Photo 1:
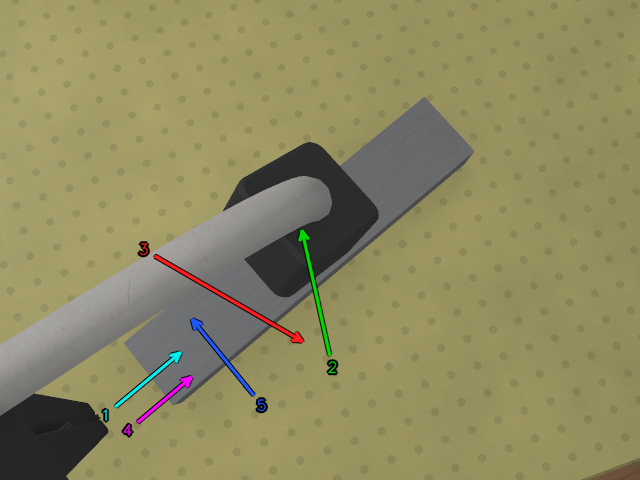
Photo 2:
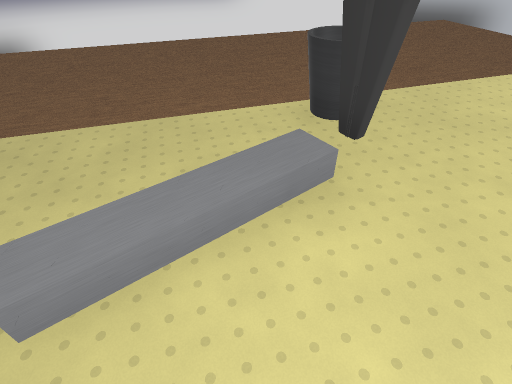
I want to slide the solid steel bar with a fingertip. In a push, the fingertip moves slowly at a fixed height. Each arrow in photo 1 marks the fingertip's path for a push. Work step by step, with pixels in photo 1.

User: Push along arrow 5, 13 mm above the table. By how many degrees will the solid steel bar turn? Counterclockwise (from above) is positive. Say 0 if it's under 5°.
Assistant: Center of mass: (304, 248)
Path: (253, 394) to (192, 320)
Looking along the push, its line passes 65 mm left of the center of mass.
Pushing on the left turns it clockwise.
Answer: -18
